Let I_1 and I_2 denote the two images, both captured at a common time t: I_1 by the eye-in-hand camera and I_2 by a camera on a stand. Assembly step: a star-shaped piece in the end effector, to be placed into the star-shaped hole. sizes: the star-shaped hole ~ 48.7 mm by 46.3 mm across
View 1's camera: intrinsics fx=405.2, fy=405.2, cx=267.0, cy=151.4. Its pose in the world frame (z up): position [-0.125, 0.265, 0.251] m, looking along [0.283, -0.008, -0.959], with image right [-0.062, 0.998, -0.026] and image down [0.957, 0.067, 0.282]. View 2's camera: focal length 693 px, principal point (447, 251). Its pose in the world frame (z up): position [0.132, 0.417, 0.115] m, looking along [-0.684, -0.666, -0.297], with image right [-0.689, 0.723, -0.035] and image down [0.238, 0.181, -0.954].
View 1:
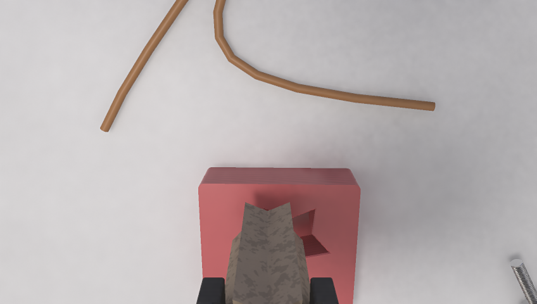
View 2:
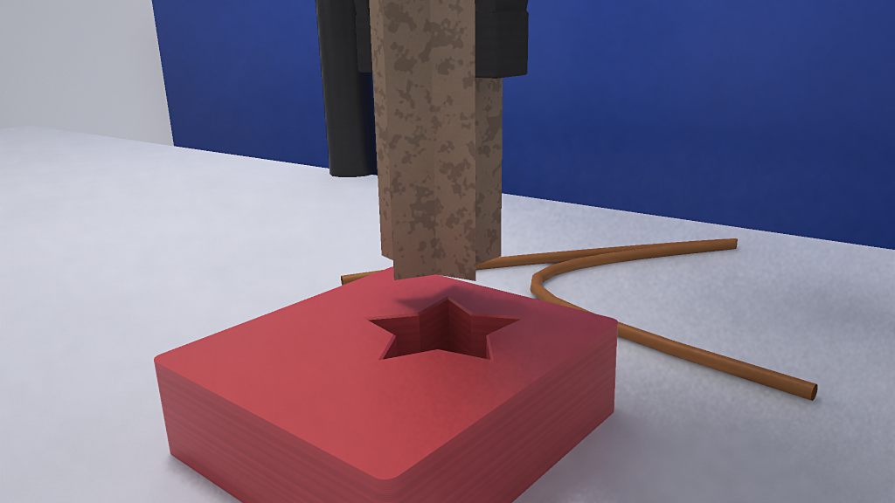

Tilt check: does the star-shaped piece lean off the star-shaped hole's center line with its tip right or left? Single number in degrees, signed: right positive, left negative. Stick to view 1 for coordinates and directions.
-2

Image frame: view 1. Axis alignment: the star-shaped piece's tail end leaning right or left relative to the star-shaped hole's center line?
Right

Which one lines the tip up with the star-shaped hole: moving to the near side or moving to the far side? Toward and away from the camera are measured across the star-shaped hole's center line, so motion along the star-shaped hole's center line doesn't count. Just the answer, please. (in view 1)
Far side
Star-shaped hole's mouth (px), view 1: (289, 240)
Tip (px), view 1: (267, 229)
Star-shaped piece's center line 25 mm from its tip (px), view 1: (267, 253)
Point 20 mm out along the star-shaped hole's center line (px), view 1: (290, 258)
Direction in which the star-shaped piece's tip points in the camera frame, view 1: [0.00, -0.28, 0.96]
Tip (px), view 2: (439, 262)
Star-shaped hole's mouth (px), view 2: (441, 328)
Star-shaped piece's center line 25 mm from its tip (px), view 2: (437, 186)
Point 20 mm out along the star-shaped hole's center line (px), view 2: (439, 265)
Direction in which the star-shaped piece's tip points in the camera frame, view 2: [0.02, 0.95, 0.32]
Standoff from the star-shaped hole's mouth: 14.6 mm
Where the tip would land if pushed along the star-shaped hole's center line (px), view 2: (441, 304)
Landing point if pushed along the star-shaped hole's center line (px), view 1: (268, 218)

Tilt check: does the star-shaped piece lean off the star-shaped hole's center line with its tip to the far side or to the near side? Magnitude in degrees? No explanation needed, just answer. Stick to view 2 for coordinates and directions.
1 deg to the far side

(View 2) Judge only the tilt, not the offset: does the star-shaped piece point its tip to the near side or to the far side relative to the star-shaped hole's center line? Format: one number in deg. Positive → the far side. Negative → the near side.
1
